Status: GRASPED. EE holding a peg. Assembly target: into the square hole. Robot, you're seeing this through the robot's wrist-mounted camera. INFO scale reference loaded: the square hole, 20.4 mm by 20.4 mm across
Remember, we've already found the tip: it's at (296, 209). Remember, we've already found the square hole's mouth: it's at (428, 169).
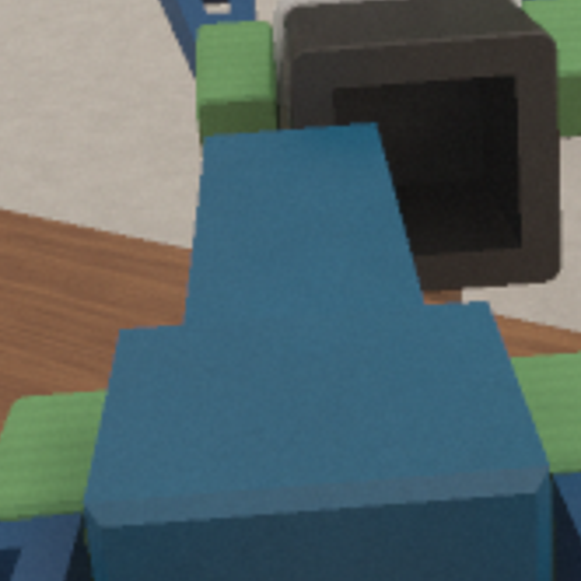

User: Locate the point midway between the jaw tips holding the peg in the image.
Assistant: (313, 433)
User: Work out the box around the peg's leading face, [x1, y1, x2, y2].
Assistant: [204, 123, 384, 291]
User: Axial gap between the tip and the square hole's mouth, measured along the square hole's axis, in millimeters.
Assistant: 1 mm
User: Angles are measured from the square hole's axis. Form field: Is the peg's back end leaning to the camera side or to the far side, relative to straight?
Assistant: The back end leans 3° to the far side.
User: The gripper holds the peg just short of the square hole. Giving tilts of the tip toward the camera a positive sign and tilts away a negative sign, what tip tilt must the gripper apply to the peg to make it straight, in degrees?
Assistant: -3°
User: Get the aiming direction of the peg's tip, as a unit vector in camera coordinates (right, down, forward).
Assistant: [-0.03, -0.33, 0.94]
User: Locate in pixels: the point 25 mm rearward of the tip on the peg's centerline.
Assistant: (303, 307)
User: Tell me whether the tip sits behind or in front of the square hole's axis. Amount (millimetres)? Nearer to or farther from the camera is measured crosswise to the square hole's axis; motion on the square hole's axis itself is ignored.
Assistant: 0 mm
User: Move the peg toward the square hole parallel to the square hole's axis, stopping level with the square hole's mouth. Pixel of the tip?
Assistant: (296, 206)
